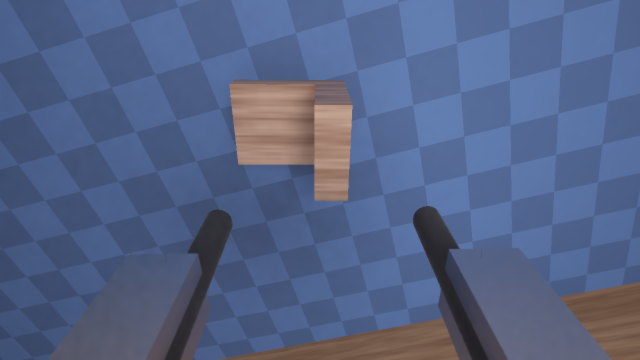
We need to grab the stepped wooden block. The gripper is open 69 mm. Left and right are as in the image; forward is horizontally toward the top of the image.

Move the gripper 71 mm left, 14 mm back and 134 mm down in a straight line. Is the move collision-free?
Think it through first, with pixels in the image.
Path of the gripper's tip: [322, 218] to [226, 135]
Height above the table: 140 mm to 5 mm
After 81 mm, a finger hits the stepped wooden block at [322, 166].
Answer: No
